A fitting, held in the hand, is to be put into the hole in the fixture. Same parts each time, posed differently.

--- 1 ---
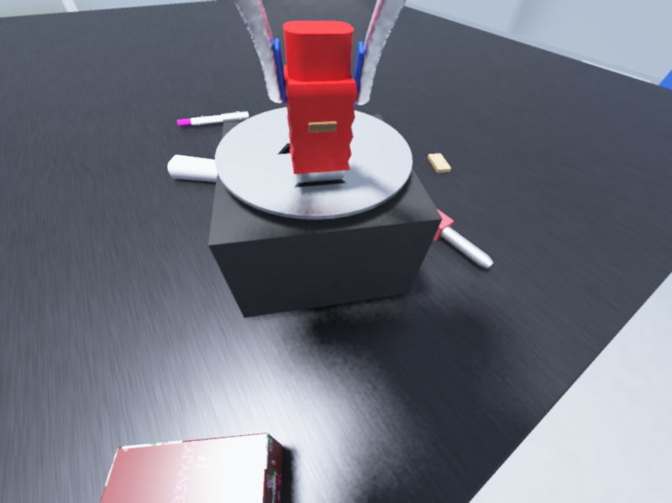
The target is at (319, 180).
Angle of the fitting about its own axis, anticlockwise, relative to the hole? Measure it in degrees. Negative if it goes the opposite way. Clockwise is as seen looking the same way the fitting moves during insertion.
0
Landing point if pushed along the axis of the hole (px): (319, 180)

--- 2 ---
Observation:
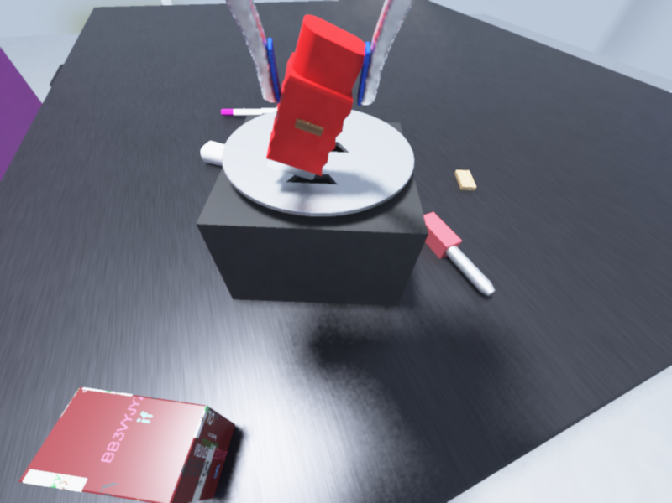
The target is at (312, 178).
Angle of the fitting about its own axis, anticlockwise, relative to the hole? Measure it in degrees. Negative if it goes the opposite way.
3
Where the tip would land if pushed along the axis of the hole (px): (291, 179)

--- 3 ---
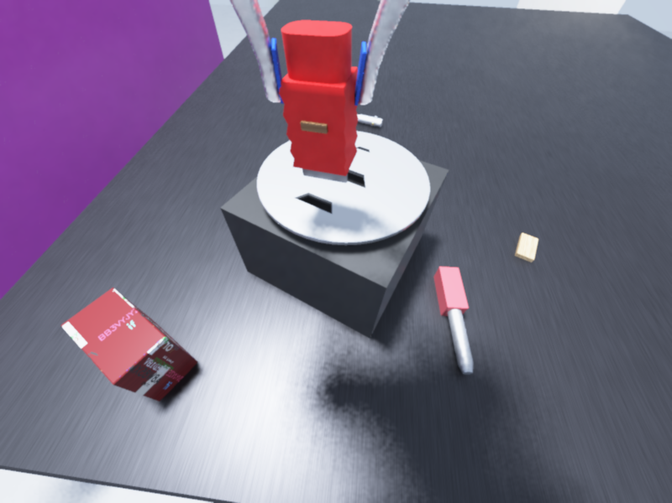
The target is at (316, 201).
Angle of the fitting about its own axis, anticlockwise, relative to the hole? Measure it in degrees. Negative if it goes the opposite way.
12
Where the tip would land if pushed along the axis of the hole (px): (327, 211)

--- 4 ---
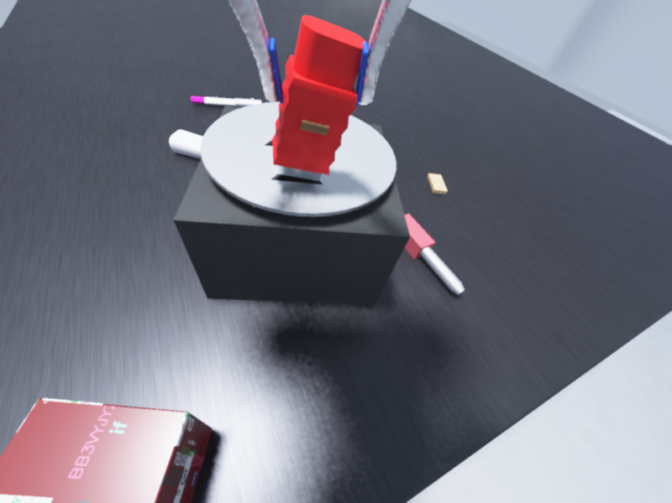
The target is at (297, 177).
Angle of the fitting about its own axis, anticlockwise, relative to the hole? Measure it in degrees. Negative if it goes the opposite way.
7
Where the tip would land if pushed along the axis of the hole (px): (295, 179)

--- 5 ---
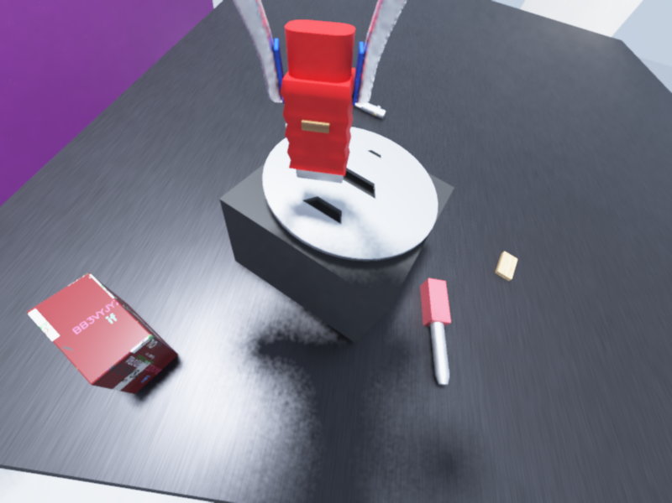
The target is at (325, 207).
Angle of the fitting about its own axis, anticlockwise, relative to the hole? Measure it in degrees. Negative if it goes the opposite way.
22
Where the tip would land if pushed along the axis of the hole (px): (315, 205)

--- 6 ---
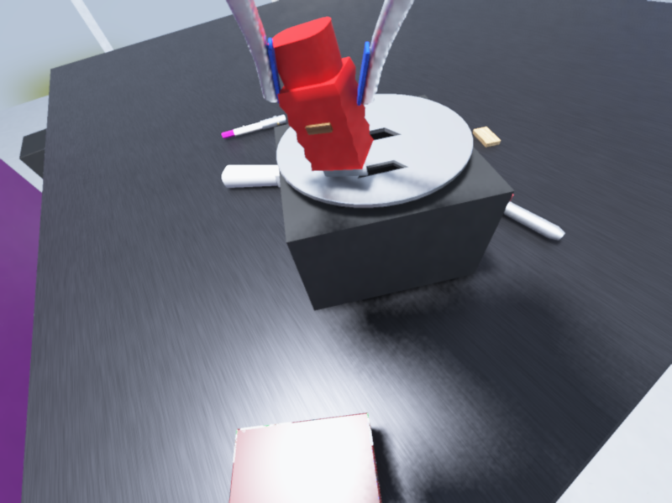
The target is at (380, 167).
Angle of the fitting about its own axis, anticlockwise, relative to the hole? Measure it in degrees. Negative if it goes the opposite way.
-30
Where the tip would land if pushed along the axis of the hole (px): (348, 176)

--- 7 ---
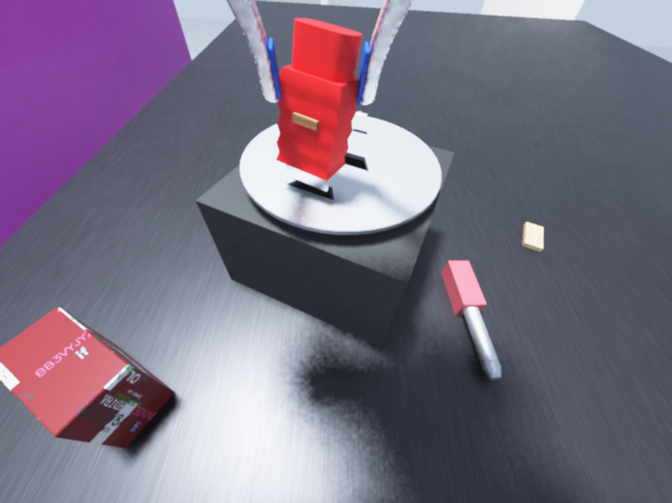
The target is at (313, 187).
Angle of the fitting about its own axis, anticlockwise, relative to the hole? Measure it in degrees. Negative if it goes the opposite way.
-2
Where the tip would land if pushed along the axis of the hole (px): (309, 186)

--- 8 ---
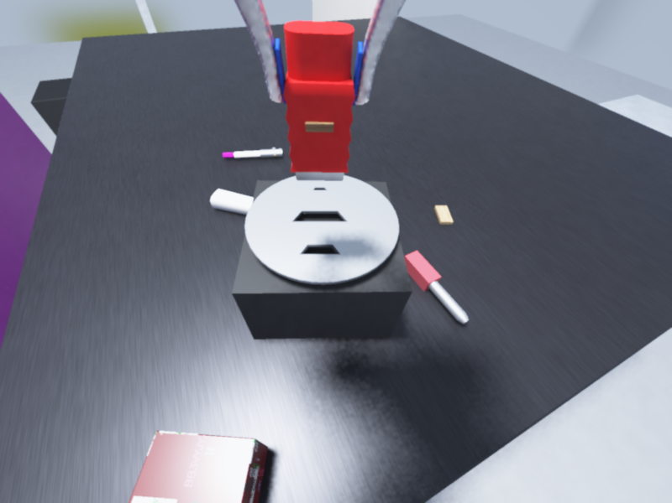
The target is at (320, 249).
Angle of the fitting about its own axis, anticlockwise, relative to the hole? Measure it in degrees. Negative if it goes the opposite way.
0
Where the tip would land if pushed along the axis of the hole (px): (320, 249)
